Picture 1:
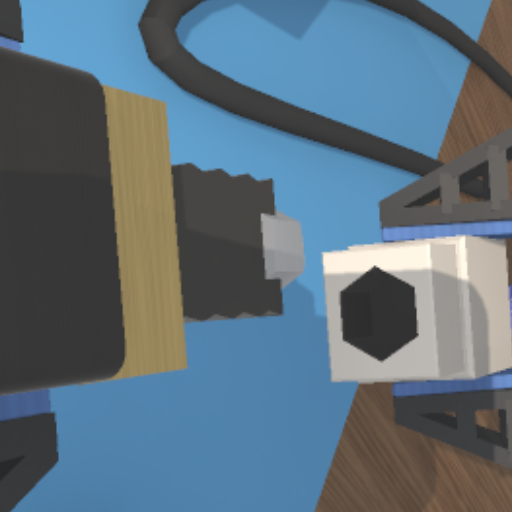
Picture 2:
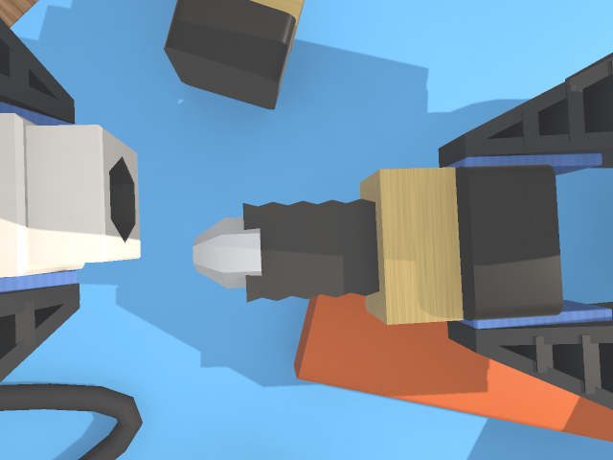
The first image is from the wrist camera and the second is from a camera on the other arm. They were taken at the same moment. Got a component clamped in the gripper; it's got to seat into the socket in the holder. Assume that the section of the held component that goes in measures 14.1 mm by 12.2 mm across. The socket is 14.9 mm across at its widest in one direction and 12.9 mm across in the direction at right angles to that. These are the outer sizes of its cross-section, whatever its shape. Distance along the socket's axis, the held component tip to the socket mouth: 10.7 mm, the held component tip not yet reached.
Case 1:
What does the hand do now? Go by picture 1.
Shift the component 10 mm toward the bottom of the picture and 9 mm to the near side. Then slide it straight in.
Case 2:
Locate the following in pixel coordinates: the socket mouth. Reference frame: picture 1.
(378, 314)
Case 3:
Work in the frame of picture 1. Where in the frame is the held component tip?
(287, 251)
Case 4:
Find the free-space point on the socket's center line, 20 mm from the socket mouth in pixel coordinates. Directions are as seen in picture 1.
(310, 320)
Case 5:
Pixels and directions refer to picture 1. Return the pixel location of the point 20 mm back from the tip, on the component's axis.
(201, 247)
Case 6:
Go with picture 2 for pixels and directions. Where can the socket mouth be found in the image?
(123, 199)
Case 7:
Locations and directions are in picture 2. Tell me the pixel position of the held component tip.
(195, 254)
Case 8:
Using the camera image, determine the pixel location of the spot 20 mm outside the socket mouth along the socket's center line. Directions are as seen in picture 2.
(238, 195)
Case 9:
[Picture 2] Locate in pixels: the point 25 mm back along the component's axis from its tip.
(320, 248)
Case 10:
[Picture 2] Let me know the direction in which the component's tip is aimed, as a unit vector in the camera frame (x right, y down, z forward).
[-1.00, 0.04, -0.09]
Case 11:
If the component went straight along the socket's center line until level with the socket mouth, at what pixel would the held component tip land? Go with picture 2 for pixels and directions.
(140, 257)
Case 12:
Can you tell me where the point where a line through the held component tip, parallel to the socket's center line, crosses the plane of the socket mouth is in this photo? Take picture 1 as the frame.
(324, 253)
